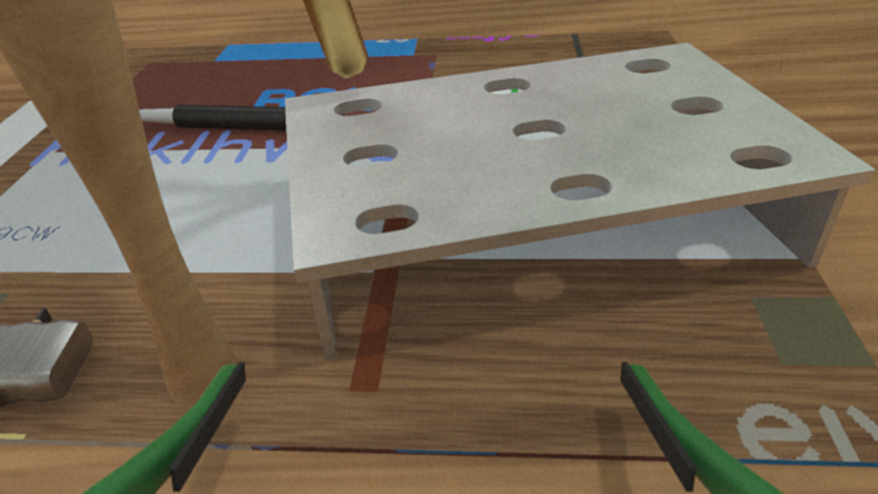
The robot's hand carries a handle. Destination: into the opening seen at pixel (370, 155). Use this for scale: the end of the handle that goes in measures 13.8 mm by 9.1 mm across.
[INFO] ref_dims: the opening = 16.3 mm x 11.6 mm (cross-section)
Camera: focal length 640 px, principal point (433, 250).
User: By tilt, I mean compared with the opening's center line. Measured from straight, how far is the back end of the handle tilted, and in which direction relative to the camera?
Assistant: 11°, toward the camera
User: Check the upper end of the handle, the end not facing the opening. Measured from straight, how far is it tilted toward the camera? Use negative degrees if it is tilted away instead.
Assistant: 11°
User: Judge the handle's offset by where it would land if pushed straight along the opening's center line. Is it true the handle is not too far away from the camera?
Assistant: No
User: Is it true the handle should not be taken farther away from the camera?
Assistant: Yes
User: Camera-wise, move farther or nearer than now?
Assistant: Nearer
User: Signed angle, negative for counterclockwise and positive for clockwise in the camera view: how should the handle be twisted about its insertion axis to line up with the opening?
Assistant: 10°
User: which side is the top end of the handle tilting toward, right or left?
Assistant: left
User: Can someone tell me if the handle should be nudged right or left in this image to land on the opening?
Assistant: It should be nudged right.
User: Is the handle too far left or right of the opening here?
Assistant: left
